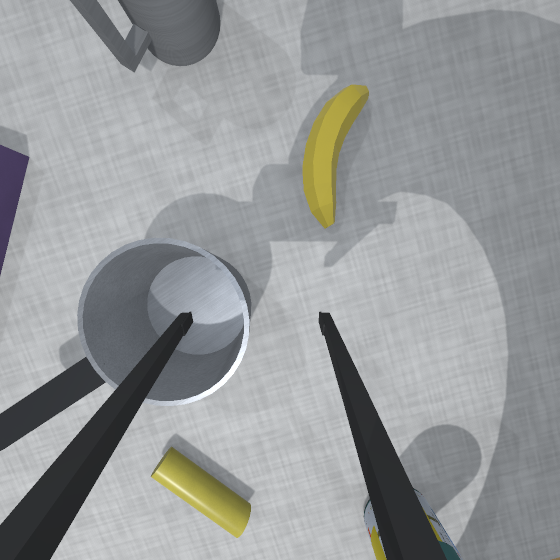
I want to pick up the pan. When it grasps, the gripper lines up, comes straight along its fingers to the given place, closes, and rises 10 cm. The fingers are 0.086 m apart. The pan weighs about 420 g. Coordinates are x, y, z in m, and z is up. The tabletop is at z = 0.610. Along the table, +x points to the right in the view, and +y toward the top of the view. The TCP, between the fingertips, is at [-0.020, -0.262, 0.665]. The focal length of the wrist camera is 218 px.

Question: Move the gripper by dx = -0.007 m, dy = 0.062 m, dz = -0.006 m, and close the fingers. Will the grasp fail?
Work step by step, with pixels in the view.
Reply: Open fingertips: [183, 225] and [309, 224]
Their height above the table: 0.049 m
Way in: clear.
Between the pads: nothing. They close 0.002 m to the side of it.
Answer: Yes

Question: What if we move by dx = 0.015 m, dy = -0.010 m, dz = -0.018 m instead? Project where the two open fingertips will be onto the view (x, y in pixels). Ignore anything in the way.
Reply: [221, 323] and [333, 323]

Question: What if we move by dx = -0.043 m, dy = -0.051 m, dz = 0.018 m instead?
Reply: [113, 405] and [252, 404]
